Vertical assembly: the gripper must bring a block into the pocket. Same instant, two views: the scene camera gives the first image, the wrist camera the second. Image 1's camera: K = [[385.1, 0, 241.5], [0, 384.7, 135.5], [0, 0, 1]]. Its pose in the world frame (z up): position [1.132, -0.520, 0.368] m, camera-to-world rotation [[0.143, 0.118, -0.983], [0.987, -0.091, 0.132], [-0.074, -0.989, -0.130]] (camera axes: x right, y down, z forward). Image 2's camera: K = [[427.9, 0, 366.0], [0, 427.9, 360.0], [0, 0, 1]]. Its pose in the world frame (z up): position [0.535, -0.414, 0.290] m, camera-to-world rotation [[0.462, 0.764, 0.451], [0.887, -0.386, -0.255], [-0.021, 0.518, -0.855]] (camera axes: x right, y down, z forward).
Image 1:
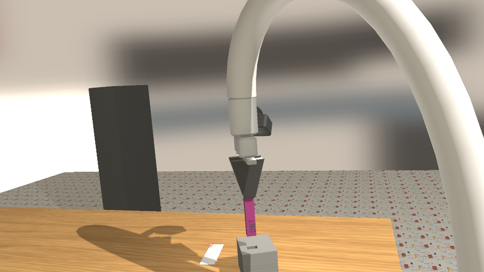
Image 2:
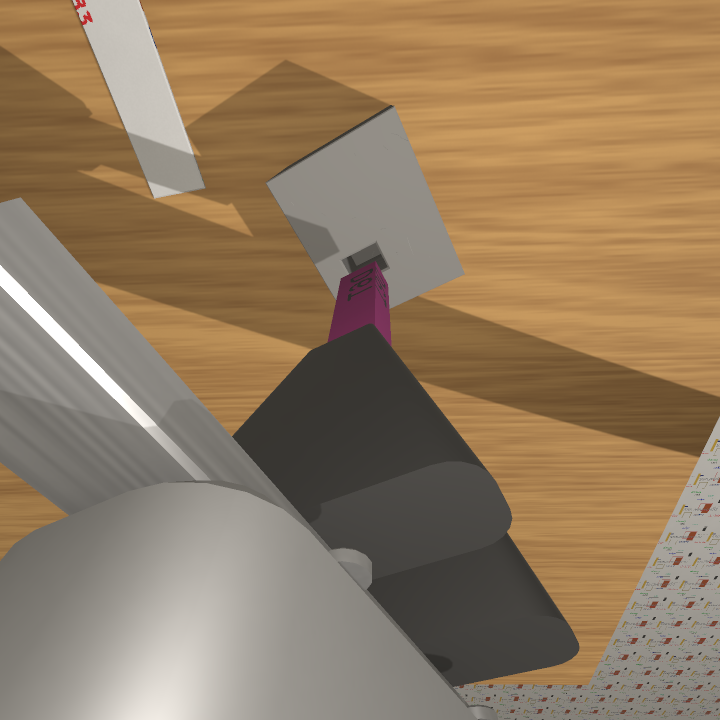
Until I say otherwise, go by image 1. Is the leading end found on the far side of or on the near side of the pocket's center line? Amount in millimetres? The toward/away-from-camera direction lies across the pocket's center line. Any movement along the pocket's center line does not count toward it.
0 mm
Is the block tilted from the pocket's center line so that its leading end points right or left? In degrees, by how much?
0°
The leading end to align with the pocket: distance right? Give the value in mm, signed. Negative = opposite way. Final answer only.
0
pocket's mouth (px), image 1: (251, 247)
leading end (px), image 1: (251, 235)
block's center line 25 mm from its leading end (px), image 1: (250, 219)
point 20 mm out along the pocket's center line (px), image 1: (250, 234)
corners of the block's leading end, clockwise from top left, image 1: (246, 234), (255, 233), (256, 235), (247, 236)
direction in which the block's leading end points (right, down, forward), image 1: [0.08, 0.99, 0.13]
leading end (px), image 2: (364, 281)
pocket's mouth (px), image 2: (364, 264)
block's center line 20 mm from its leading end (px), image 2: (362, 303)
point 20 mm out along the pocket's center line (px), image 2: (363, 282)
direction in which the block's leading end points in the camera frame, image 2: [0.02, -0.52, 0.85]
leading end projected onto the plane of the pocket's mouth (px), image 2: (365, 263)
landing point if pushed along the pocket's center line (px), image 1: (252, 247)
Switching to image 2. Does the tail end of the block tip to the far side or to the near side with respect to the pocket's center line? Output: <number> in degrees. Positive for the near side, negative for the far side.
0
